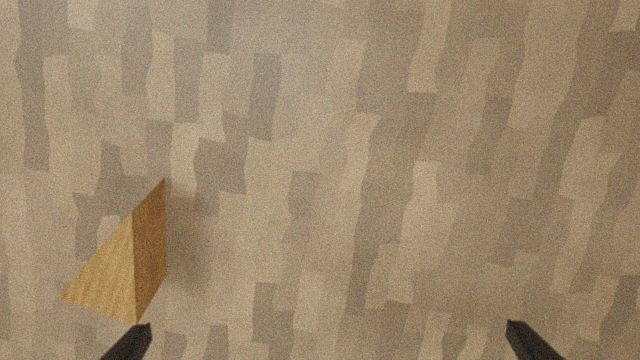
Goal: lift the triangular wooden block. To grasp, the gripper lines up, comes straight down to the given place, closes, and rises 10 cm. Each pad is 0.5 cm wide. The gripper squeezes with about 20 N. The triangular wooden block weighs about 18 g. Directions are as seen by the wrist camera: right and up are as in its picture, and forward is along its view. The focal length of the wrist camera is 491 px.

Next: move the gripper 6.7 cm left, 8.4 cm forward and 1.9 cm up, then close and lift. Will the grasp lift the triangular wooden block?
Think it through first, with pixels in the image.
Open fingertips: (64, 227) and (276, 224)
Their height above the table: 1.2 cm
Way in: clear.
The fingers overlap it by 2.8 cm from their tips.
Width at the pads: 1.7 cm
Once gripped, the pads press on it about 20° from head-on.
Weight: about 18 g
Center of mass: (127, 255), 1.0 cm horizontally from the middle of where it's gripped
The pads can hold that.
Answer: Yes
